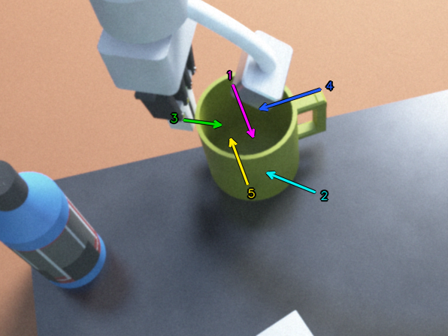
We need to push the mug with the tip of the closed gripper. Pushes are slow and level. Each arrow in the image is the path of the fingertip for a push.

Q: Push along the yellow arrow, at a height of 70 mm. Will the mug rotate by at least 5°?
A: Yes.
